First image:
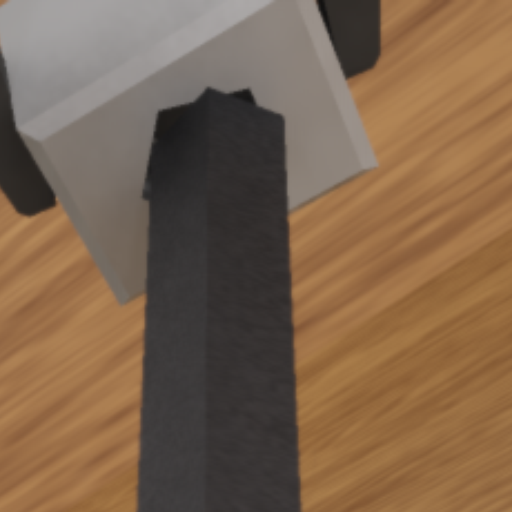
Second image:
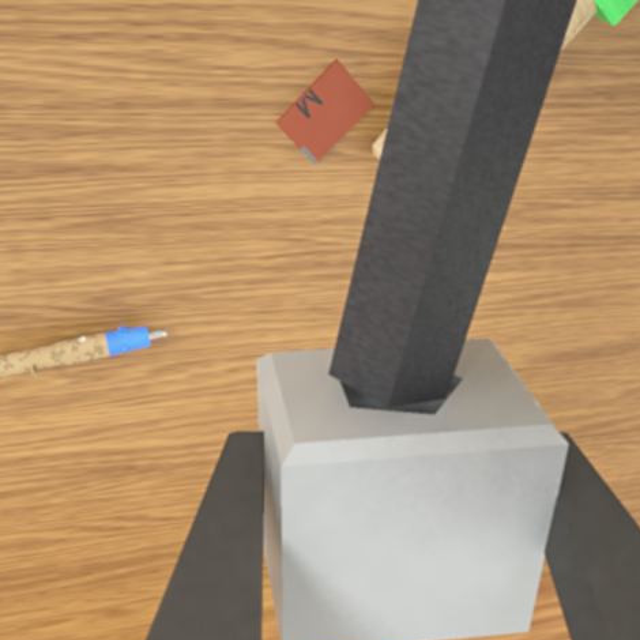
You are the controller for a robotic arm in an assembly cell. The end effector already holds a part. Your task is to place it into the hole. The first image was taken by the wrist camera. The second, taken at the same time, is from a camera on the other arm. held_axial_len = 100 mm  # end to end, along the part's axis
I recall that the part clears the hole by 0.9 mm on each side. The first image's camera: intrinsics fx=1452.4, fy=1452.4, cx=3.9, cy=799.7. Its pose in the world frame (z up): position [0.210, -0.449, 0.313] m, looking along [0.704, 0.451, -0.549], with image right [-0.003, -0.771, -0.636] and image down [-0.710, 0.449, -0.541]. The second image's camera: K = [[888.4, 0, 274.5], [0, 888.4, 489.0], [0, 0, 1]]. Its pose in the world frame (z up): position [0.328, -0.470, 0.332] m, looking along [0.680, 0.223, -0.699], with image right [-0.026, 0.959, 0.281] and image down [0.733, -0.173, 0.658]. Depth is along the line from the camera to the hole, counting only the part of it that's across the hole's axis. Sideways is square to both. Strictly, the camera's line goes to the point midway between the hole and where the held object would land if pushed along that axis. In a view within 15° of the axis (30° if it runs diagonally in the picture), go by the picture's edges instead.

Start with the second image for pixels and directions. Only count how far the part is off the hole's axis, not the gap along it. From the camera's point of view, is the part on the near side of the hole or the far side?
The near side.
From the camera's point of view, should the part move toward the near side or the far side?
Toward the far side.
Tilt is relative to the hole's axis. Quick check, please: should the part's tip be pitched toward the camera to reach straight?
No
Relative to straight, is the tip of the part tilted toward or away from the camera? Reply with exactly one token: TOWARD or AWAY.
TOWARD
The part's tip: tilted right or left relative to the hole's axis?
Left
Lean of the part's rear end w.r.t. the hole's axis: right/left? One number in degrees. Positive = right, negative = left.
11
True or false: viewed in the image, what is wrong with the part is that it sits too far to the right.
False
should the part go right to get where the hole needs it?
yes
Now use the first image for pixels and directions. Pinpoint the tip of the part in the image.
[221, 150]
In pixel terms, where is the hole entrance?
[209, 159]
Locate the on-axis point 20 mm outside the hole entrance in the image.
[238, 241]
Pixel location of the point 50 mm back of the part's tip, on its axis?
[221, 415]
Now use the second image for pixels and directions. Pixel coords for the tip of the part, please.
[386, 378]
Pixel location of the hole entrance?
[396, 383]
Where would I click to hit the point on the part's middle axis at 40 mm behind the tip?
[470, 80]
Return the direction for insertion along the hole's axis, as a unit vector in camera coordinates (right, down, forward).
[0.01, 0.81, 0.58]
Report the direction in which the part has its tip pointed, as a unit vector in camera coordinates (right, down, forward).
[-0.18, 0.81, 0.55]
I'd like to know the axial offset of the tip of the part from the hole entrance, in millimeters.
2 mm
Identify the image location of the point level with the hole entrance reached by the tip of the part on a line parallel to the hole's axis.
[386, 388]
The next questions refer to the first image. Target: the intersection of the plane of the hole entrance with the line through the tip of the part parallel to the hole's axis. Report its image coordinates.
[218, 144]
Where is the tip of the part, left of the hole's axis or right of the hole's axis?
Right
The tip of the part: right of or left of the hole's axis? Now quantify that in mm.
Right, 2 mm
